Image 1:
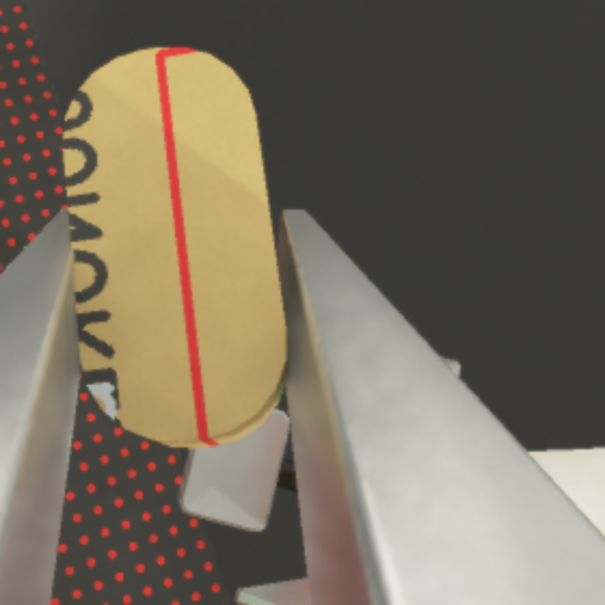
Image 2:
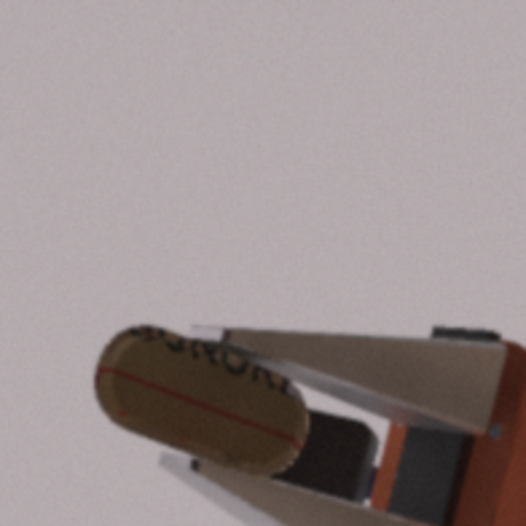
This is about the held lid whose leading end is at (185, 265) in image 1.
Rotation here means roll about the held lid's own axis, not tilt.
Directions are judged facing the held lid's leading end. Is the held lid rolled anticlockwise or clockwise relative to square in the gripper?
Clockwise
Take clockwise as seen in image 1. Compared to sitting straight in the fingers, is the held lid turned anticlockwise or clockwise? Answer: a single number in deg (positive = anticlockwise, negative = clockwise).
7
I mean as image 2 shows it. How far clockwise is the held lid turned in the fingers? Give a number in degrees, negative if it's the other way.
7
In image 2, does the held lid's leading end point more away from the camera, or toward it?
Toward
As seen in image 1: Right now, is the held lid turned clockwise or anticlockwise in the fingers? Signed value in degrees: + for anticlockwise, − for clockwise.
7
